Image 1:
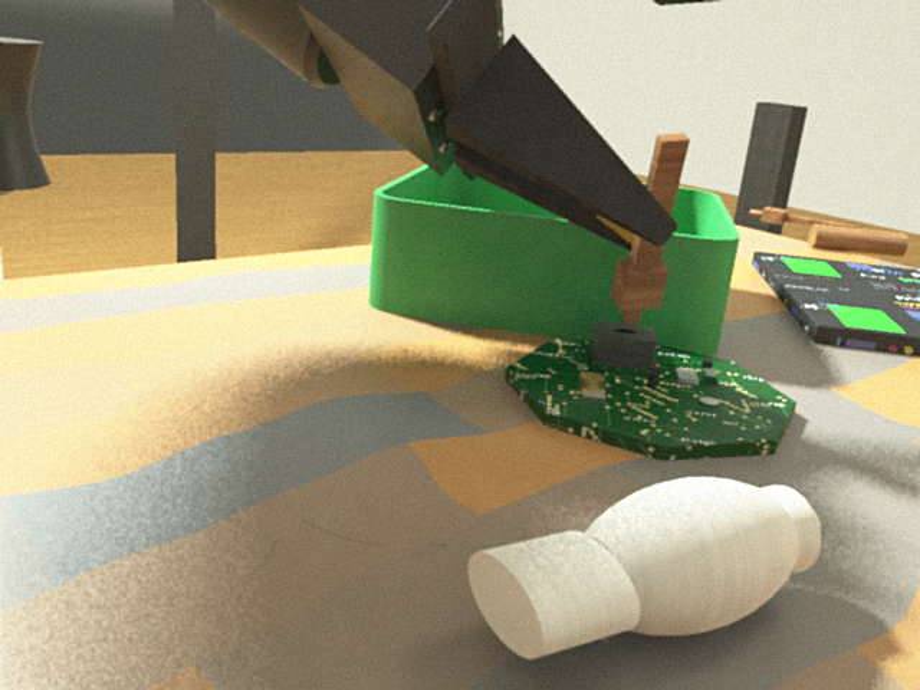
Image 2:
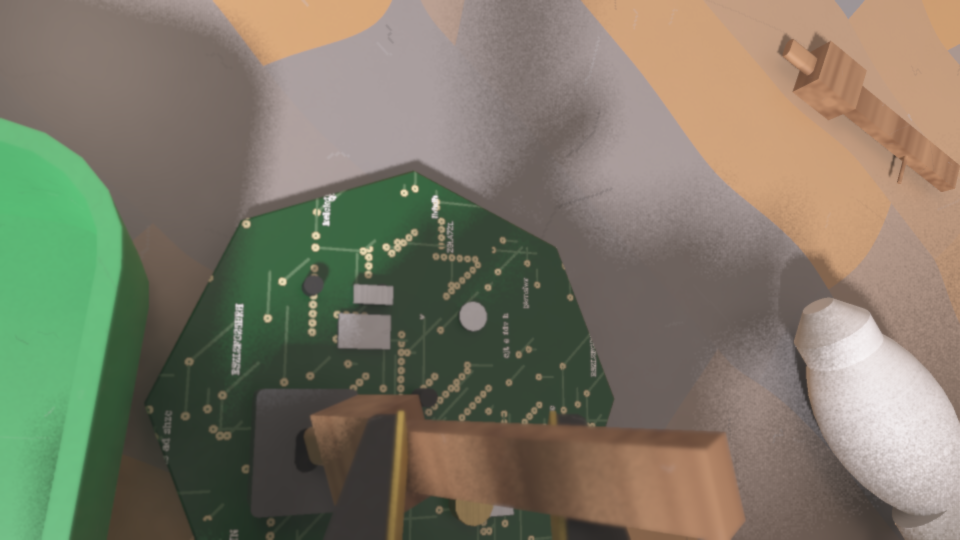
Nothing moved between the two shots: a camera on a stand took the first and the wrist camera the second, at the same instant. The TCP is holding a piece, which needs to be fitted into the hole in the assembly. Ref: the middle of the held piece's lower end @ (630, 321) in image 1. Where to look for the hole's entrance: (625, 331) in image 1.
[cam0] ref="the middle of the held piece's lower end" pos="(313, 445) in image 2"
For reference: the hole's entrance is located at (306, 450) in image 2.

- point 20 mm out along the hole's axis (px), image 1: (634, 273)
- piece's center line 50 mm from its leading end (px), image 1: (660, 193)
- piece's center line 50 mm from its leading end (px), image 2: (561, 469)
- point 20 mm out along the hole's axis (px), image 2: (327, 463)
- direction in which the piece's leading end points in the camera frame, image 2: [-0.70, 0.13, 0.70]
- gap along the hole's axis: 3.5 mm
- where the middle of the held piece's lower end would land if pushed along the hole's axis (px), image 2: (310, 443)
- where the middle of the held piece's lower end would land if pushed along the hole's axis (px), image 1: (628, 331)

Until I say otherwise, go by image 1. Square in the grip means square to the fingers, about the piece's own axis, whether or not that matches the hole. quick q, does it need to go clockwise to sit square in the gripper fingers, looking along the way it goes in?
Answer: yes

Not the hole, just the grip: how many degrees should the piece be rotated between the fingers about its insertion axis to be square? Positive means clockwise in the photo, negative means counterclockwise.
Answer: 20°

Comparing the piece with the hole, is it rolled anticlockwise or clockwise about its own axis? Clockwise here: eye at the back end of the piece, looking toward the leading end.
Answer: anticlockwise

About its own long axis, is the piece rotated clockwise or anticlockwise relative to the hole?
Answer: anticlockwise

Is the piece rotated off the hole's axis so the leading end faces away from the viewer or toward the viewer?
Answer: away

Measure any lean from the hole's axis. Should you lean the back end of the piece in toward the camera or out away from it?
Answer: away

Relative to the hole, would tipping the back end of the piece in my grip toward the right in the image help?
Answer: No

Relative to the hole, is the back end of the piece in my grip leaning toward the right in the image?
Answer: Yes

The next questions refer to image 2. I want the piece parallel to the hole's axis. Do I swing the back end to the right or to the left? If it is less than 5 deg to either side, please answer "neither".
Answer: left

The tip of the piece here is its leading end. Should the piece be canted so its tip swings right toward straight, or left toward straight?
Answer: Right
